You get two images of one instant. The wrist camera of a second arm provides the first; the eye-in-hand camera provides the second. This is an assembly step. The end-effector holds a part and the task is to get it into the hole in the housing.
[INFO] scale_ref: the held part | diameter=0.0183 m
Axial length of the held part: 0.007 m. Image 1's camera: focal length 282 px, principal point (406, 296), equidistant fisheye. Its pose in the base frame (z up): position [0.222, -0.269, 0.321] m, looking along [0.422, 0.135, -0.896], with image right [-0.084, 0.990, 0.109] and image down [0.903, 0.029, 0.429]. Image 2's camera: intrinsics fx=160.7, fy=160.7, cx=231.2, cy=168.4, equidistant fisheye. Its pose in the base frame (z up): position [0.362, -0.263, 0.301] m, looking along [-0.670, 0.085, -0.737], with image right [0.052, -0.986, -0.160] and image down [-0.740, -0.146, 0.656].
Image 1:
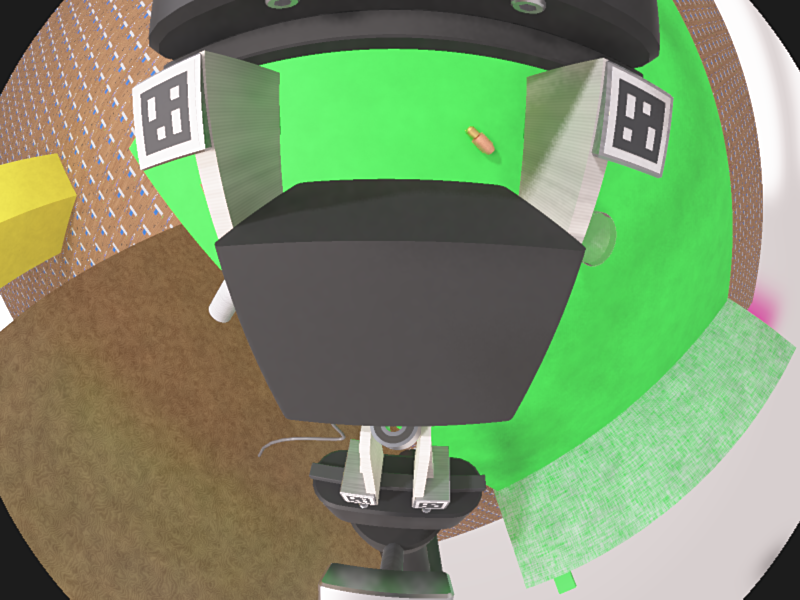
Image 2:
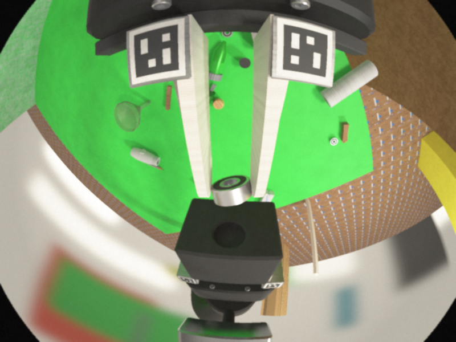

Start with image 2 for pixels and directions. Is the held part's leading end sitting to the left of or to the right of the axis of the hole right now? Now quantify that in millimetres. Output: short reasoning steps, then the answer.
Leading end at (233, 195), hole at (229, 233)
Gap along the axis ≈ 28.0 mm
Pushed straight in, it lands at (232, 230)
Its miss has a component of 3.4 px to the right
Scale that way ≈ 1.73 px/mm
Offset = 3.4 / 1.73 = 2.0 mm
Answer: Right, 2.0 mm

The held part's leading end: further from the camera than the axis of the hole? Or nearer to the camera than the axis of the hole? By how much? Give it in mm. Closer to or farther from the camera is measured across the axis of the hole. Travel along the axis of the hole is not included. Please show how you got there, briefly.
Image 2: leading end at (233, 195), hole at (229, 233)
Image 1: leading end at (393, 423), hole at (399, 380)
Let g be the gap along the axis, d the offset away from image 2's camera, and s the offset to the right in image 2
s ≈ 2.0 mm
In image 2 it looks 17.3 mm out along the axis: 0.56 g + 0.83 d - 0.02 s = 17.3
In image 1 it looks 15.9 mm out along the axis: 0.63 g - 0.78 d - 0.06 s = 15.9
Solving: g = 27.9 mm, d = 2.0 mm
Answer: Further, 2.0 mm

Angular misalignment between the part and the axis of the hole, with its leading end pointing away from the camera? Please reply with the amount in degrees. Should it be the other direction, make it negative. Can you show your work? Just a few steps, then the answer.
If it were straight, the part would be seen about 48° from end-on
It's seen about 65° from end-on
Its tail end leans 65 - 48 = 17° further from the camera, so its leading end points nearer to the camera
Answer: -17

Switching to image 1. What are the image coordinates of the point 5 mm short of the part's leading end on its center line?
(397, 426)

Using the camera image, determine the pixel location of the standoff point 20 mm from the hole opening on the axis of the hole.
(398, 416)

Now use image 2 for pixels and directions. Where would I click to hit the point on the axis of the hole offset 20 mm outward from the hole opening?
(229, 210)

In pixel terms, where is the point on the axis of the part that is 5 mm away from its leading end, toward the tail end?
(230, 186)

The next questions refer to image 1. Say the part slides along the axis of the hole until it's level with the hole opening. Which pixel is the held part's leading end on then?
(392, 374)
